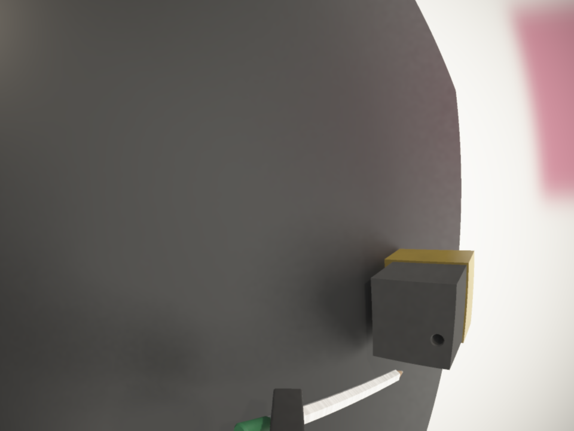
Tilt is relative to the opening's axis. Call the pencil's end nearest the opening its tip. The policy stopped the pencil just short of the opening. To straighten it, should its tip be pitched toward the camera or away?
Its tip should be pitched toward the camera.
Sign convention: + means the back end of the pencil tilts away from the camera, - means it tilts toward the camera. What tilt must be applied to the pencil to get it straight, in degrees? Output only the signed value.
+19
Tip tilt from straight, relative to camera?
19° away from the camera.
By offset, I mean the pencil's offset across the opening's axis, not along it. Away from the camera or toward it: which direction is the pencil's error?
Away from the camera.
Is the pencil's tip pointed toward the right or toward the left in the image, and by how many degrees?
Toward the right, 11°
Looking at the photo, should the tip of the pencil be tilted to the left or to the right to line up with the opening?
To the left.
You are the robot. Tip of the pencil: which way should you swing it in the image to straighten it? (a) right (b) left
b
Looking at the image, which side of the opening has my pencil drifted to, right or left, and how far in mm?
Left, 10.2 mm
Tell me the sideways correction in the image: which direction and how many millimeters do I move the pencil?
Right, 10.2 mm
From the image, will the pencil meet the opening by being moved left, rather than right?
No
